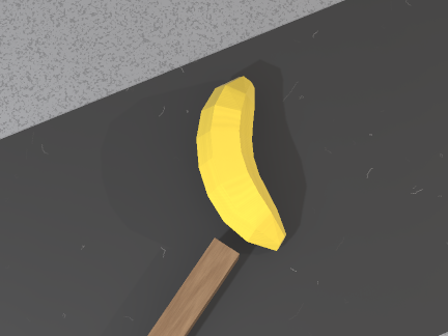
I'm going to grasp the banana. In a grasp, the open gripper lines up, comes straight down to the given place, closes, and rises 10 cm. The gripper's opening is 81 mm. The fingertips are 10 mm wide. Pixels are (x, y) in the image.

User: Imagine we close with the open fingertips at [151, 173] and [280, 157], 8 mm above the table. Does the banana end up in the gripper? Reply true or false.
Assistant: true
